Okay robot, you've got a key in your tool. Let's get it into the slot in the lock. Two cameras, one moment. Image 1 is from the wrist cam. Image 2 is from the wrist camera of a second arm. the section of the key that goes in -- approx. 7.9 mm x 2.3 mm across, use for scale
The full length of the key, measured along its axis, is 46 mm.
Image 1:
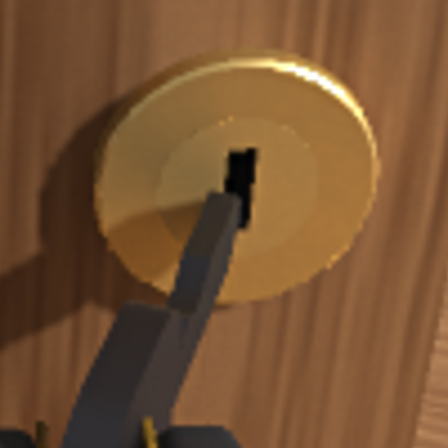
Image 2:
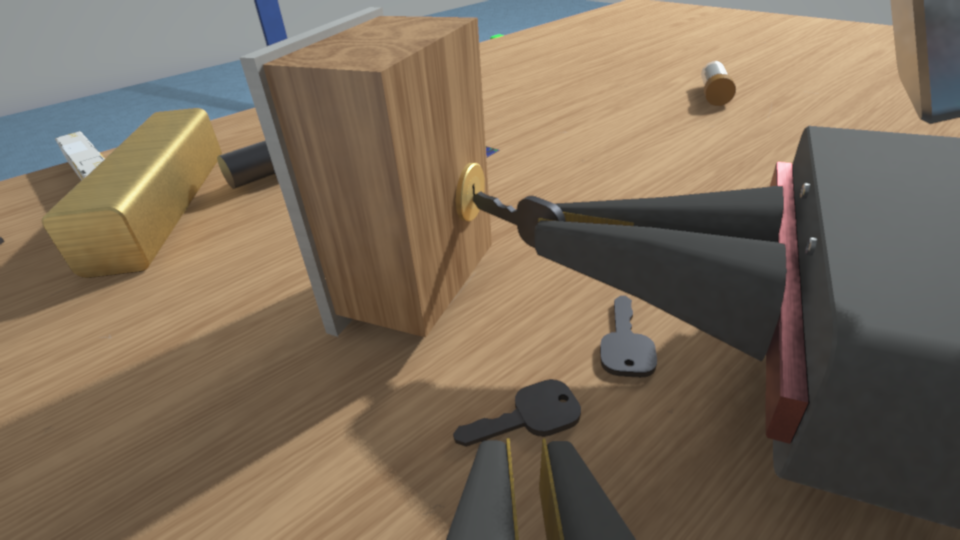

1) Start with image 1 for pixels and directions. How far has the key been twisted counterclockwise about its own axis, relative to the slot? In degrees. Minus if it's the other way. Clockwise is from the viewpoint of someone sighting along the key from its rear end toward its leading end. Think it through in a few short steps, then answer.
Across its leading end, its midline runs from [212, 208] to [239, 213]
Matched to the slot, that would run from [212, 208] to [239, 213]
So it's rolled about 0°
=> 0
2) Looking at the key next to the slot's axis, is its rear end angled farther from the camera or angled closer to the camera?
Closer
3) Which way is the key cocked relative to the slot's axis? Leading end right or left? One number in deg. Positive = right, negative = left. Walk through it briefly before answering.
Leading end at [226, 211]
30 mm back along its center line: [134, 429]
If it were straight, that would be at [290, 441]
The difference has a component of 146.5 px left
At about 14.4 px/mm, that's 146.5 / 14.4 = 10.2 mm
Its rear end leans asin(10.2 / 30) = 20° that way, so its leading end points right
=> 20
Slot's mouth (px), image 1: [238, 190]
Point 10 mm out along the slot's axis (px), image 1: [258, 256]
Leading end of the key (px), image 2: [474, 197]
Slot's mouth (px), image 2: [473, 192]
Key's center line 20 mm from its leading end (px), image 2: [510, 212]
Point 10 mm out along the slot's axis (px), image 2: [495, 196]
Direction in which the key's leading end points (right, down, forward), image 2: [-0.72, -0.37, 0.59]
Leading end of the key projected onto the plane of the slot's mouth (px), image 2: [473, 197]
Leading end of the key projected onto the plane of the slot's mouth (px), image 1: [225, 207]
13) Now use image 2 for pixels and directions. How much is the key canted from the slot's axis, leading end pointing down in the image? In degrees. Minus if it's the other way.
-11
